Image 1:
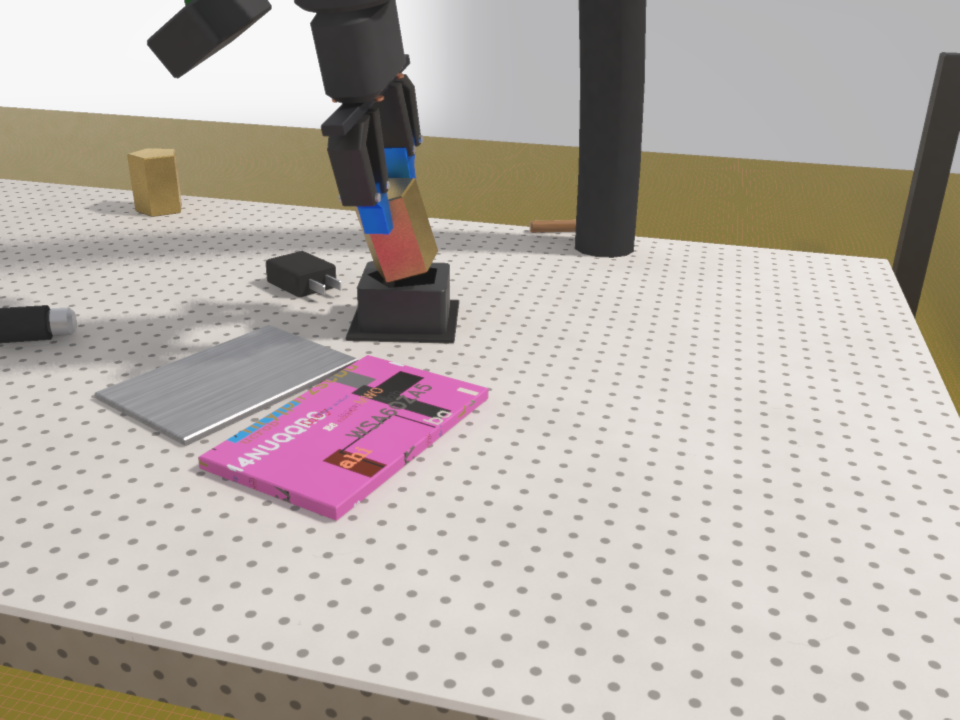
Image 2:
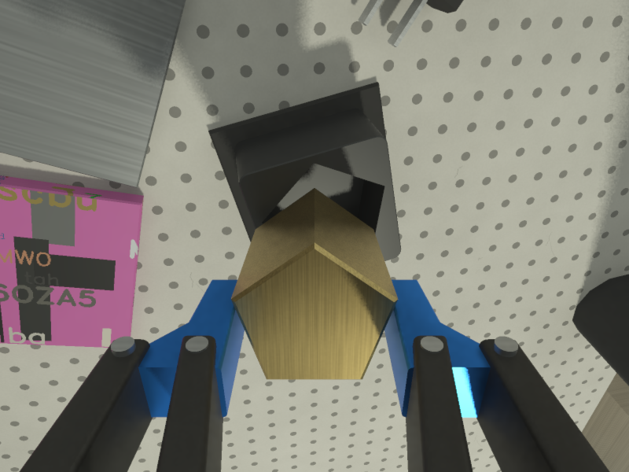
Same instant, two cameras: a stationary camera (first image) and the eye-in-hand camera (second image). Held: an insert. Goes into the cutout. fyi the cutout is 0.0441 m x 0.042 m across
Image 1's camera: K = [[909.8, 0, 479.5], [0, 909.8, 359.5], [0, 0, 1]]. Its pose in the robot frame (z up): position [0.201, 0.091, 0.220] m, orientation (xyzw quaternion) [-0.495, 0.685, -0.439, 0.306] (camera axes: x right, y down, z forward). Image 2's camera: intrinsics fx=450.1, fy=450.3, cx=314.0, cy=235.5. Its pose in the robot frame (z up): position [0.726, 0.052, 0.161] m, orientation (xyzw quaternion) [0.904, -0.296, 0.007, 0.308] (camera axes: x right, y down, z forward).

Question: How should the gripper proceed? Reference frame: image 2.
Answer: Tilt the insert's tail end 6° right and 16° away from the camera, pivoting on its leading end. Twist it 14° counterclockwise, as seen from its tail end. Move the insert 7.4 mm right and 1.7 mm toward the camera. Then push it straight in.
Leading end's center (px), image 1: (407, 265)
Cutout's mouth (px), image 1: (405, 275)
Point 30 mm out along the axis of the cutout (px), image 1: (404, 227)
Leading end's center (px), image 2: (314, 246)
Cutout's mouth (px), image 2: (327, 220)
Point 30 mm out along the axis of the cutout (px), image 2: (349, 273)
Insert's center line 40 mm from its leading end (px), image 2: (314, 305)
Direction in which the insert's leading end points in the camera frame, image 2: [0.00, -0.36, 0.93]
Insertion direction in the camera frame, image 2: [-0.20, -0.55, 0.81]
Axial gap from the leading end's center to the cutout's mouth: 8.8 mm
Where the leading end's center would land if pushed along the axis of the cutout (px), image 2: (309, 232)
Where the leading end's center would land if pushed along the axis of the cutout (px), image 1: (407, 279)
